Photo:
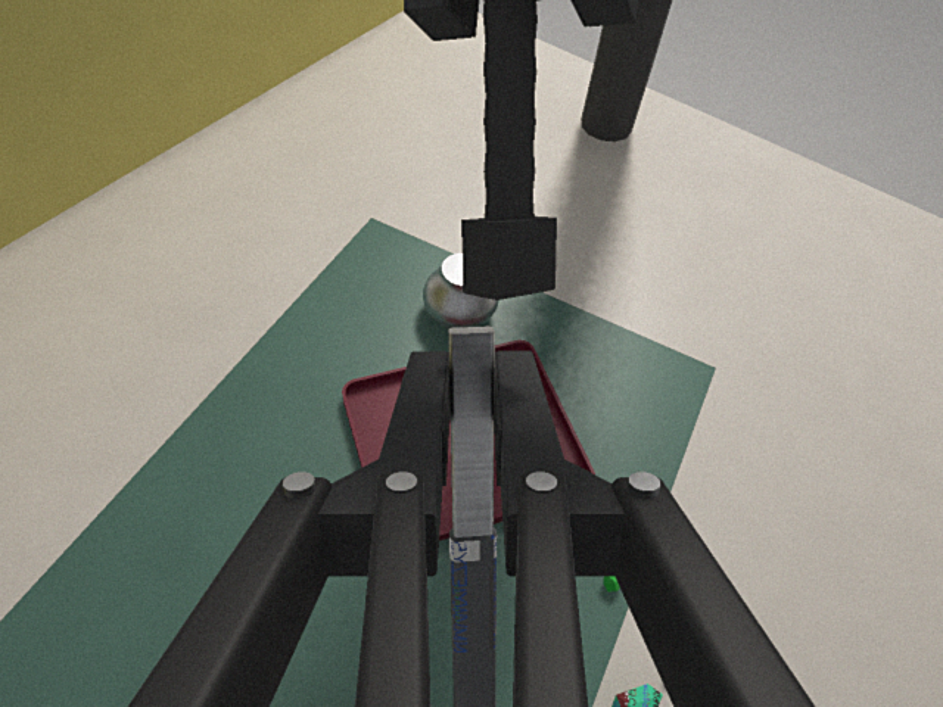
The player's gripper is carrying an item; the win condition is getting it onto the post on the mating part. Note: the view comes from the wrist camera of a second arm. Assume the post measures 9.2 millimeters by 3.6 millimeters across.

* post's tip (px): (471, 330)
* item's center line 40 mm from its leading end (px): (510, 57)
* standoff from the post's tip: 11 mm
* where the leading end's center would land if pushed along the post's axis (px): (508, 345)
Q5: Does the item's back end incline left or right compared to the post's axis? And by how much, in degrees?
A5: 0 degrees
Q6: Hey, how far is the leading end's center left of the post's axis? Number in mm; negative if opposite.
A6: -7
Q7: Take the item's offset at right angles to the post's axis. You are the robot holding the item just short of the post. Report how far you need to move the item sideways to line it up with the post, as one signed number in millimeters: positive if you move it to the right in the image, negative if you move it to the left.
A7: -7 mm
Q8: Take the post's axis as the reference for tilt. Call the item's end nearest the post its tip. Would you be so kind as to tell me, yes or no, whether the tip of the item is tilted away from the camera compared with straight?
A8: No
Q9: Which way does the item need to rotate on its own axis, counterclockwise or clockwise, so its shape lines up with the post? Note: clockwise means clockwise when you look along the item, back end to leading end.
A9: clockwise
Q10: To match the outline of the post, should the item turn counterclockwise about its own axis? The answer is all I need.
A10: no
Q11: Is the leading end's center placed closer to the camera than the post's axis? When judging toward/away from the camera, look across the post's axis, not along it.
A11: yes
